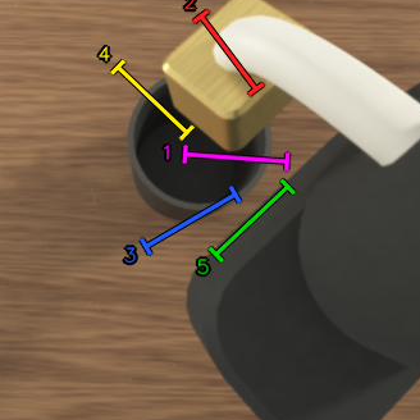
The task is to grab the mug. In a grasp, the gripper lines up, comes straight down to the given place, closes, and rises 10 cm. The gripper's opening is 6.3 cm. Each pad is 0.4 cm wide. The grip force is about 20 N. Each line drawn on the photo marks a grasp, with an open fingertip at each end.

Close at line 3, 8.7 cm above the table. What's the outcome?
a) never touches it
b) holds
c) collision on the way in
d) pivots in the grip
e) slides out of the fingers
c
